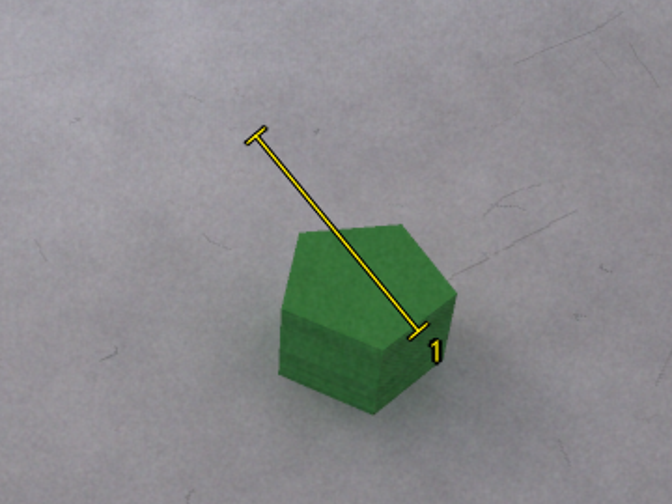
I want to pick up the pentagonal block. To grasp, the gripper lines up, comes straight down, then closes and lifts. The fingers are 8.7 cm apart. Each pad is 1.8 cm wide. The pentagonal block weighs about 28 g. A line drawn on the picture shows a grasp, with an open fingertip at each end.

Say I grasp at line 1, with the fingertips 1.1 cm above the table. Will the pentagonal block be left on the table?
Yes.
